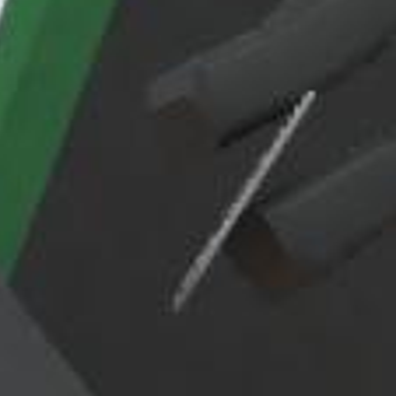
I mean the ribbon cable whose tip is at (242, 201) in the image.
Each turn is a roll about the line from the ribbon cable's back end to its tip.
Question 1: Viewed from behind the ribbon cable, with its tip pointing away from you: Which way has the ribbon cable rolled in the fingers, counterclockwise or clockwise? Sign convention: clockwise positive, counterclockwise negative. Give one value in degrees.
30
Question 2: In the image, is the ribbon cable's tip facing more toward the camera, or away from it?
Toward
